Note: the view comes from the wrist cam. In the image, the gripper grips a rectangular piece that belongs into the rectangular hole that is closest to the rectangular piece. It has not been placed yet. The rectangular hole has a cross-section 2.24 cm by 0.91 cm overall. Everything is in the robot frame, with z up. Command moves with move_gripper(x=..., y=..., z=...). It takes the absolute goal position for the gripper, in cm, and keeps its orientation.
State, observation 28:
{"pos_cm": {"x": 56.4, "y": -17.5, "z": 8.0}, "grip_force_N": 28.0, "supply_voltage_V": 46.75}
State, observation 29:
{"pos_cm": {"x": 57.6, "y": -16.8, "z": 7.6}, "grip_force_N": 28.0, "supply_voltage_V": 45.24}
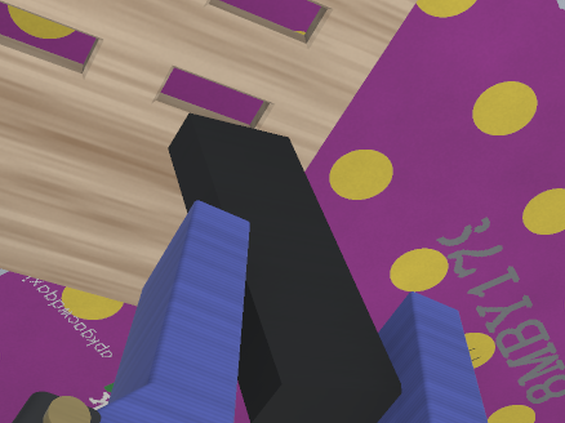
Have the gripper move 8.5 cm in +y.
move_gripper(x=57.6, y=-8.3, z=7.6)
